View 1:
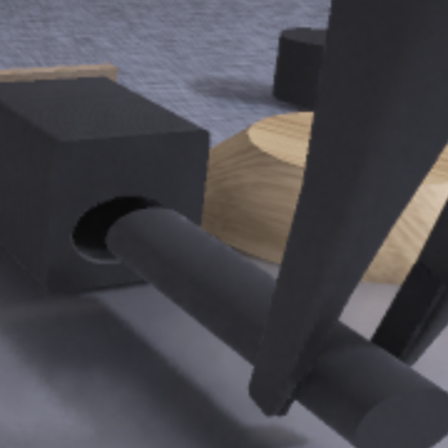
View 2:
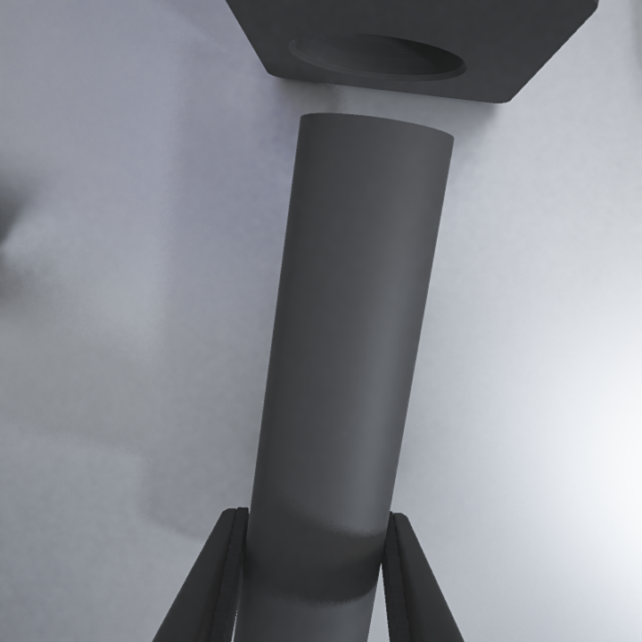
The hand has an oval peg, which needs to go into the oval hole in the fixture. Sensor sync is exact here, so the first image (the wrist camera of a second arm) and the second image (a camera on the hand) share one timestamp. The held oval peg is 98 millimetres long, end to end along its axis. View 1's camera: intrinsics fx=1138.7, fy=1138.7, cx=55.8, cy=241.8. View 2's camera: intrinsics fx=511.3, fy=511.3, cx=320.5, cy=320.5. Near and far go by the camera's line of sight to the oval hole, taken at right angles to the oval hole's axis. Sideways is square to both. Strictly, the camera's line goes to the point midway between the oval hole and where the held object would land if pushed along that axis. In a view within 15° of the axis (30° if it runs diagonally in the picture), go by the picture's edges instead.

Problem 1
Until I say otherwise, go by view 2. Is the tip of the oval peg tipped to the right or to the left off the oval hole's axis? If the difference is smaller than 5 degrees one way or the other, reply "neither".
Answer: neither

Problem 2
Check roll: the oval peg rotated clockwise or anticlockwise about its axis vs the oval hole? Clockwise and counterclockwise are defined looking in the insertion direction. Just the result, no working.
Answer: clockwise

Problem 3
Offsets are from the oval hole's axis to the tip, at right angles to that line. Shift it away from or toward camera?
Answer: Away
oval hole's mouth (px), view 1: [120, 229]
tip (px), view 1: [148, 235]
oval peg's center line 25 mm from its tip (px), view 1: [200, 273]
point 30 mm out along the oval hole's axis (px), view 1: [179, 273]
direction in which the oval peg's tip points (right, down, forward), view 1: [-0.43, -0.37, 0.83]
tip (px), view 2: [377, 128]
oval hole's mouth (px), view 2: [376, 59]
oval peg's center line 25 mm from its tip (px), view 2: [354, 280]
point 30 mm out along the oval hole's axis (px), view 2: [349, 241]
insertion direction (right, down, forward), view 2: [0.14, -0.98, -0.15]
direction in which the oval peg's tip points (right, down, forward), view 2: [0.14, -0.98, -0.15]
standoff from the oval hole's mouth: 11.4 mm
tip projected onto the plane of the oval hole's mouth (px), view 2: [388, 55]
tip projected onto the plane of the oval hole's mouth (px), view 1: [127, 220]
